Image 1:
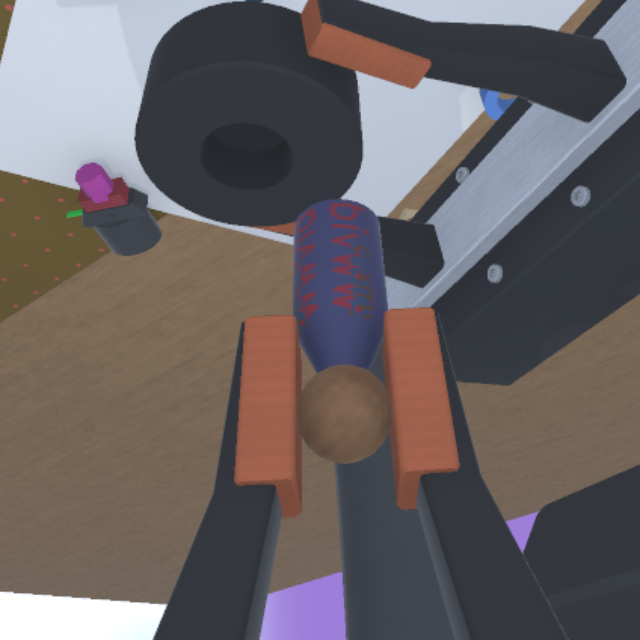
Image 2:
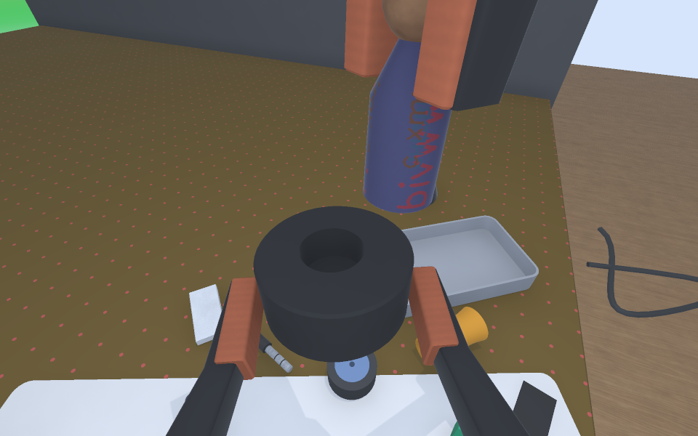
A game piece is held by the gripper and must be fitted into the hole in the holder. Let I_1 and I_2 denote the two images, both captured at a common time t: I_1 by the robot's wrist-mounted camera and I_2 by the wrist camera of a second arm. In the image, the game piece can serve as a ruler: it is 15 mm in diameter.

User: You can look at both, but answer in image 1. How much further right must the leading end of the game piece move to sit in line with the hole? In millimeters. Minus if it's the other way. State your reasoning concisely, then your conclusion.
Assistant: Leading end at (337, 227), hole at (247, 158)
Gap along the axis ≈ 25.9 mm
Pushed straight in, it lands at (332, 128)
Its miss has a component of 85.3 px right
Scale that way ≈ 4.98 px/mm
Offset = 85.3 / 4.98 = 17.1 mm
Answer: -17.1
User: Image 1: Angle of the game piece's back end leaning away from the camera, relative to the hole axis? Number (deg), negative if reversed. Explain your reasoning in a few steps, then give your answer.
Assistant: Leading end at (337, 227)
30 mm back along its center line: (343, 377)
If it were straight, that would be at (343, 383)
The difference has a component of 5.4 px toward the camera
At about 3.25 px/mm, that's 5.4 / 3.25 = 1.7 mm
Its back end leans asin(1.7 / 30) = 3° that way, so its leading end points away from the camera
Answer: -3
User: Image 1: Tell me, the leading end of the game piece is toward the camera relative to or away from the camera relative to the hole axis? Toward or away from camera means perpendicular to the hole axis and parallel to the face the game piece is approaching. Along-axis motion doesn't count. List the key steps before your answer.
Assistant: Image 1: leading end at (337, 227), hole at (247, 158)
Image 2: leading end at (397, 195), hole at (331, 248)
Let g be the gap along the axis, d the offset away from image 1's camera, and s the offset to the right in image 1
s ≈ 17.1 mm
In image 1 it looks 10.6 mm out along the axis: 0.7 g + 0.71 d - 0.06 s = 10.6
In image 2 it looks 10.7 mm out along the axis: 0.74 g - 0.25 d - 0.63 s = 10.7
Solving: g = 25.9 mm, d = -9.2 mm
Answer: toward
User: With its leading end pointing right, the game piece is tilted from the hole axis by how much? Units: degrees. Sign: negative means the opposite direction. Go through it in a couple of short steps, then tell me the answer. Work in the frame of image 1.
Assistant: Leading end at (337, 227)
30 mm back along its center line: (343, 377)
If it were straight, that would be at (343, 383)
The difference has a component of 1.3 px left
At about 6.81 px/mm, that's 1.3 / 6.81 = 0.2 mm
Its back end leans asin(0.2 / 30) = 0° that way
Answer: 0
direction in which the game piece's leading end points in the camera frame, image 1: [-0.06, -0.74, 0.67]
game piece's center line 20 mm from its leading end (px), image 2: (410, 101)
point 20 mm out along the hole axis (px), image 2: (328, 190)
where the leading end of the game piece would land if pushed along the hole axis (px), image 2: (389, 276)
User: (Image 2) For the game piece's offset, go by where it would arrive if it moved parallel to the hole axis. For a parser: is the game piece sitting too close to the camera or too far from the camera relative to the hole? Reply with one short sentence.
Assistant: It is too close to the camera.
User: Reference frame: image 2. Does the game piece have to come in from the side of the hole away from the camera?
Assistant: No
